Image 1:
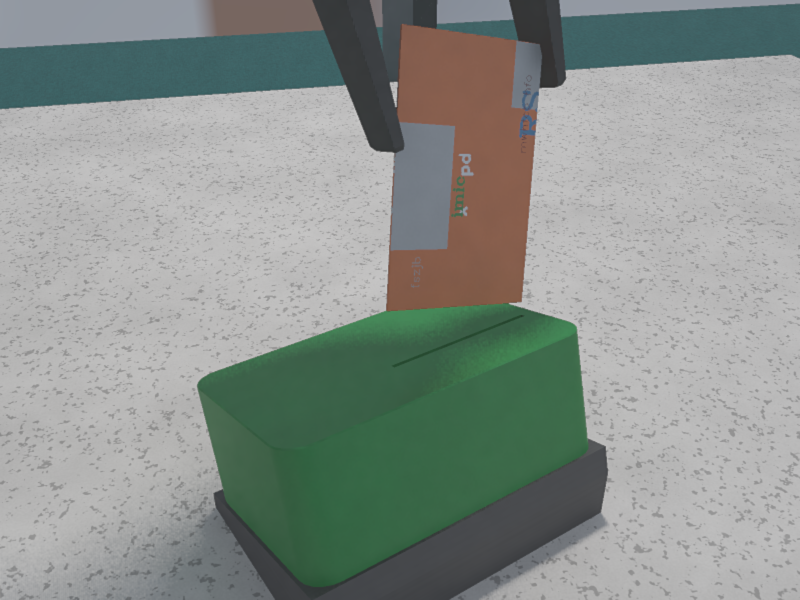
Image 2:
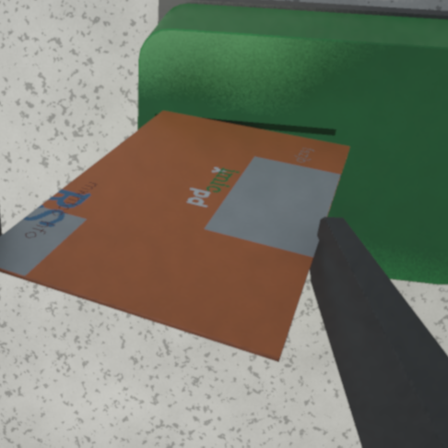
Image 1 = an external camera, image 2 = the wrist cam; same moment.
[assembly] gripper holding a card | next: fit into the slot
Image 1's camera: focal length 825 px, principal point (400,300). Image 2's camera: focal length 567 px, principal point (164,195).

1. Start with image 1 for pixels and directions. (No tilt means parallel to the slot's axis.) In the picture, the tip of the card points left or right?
left
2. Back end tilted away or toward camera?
away
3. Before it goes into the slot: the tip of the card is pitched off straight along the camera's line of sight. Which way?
Toward the lens
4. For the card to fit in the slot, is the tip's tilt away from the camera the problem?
No
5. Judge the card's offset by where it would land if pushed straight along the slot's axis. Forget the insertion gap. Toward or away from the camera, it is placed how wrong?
Too much toward the camera
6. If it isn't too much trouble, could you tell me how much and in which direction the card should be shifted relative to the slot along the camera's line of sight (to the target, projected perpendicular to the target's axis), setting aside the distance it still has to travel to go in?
4 mm away from the camera
